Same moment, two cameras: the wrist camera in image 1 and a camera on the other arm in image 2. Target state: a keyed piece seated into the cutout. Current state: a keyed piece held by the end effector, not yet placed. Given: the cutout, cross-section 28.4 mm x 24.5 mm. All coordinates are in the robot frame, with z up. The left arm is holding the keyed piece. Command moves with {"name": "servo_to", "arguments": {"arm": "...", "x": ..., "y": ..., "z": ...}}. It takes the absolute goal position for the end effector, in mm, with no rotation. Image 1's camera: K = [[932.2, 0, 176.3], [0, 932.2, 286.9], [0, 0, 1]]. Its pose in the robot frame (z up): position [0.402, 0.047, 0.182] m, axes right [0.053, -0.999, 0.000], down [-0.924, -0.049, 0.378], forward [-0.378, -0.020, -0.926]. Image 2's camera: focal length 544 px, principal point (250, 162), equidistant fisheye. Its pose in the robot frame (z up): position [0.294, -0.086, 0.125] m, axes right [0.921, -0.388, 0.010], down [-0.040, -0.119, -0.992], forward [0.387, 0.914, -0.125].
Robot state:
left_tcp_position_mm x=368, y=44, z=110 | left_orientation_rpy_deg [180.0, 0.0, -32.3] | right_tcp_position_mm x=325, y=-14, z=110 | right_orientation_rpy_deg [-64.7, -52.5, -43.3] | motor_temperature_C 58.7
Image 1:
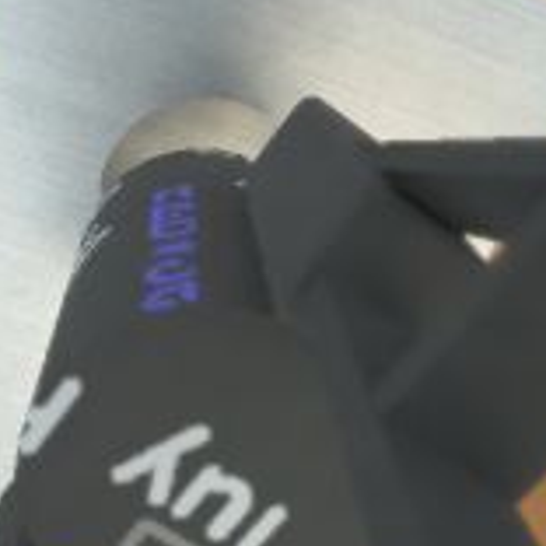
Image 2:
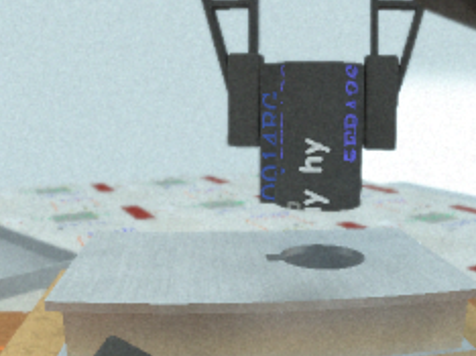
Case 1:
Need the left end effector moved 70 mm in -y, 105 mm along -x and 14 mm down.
{"name": "servo_to", "arguments": {"arm": "left", "x": 263, "y": -26, "z": 96}}
